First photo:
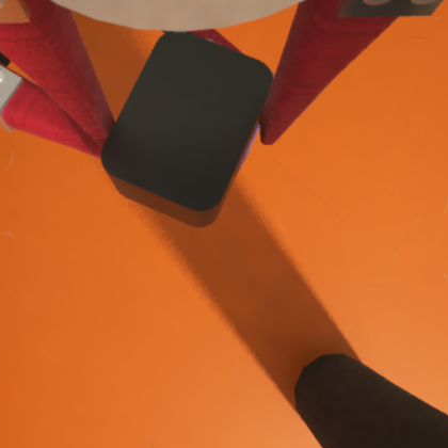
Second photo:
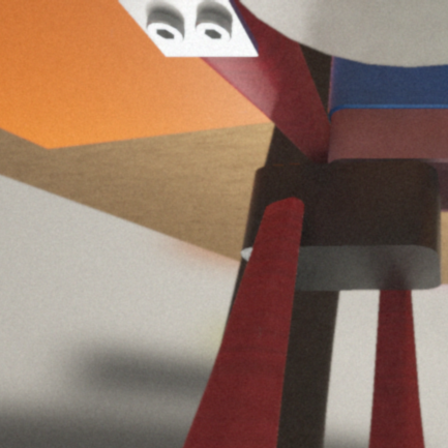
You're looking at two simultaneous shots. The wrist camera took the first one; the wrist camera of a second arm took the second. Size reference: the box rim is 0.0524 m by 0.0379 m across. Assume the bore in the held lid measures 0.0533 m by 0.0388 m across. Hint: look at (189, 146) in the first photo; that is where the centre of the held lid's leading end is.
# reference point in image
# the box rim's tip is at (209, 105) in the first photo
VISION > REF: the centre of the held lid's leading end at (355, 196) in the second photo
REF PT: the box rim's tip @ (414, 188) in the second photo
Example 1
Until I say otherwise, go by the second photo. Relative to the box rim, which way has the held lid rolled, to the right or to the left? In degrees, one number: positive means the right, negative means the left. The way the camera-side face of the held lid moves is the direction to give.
-5
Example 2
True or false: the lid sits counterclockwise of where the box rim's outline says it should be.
True.
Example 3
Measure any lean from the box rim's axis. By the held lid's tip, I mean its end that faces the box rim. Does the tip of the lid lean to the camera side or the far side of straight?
It leans to the far side, by 2°.
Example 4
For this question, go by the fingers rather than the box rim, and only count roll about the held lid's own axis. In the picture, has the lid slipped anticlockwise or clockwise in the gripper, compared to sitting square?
clockwise
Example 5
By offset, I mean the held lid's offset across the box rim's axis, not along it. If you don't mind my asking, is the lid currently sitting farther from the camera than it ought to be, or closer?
farther
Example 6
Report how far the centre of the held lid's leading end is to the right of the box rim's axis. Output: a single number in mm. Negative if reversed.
-19.5
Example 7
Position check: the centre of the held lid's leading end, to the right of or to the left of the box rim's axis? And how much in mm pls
19.5 mm left
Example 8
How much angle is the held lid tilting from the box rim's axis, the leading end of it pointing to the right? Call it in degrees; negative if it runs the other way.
1
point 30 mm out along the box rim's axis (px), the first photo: (216, 64)
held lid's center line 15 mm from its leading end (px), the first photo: (188, 130)
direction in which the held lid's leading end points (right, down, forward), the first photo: [0.00, 0.21, 0.98]
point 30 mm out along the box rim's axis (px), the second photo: (414, 275)
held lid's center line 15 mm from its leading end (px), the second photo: (352, 238)
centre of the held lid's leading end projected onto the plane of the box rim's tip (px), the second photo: (355, 190)
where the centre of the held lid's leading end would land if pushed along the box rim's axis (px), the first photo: (188, 148)
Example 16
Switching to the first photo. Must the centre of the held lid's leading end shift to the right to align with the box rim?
yes
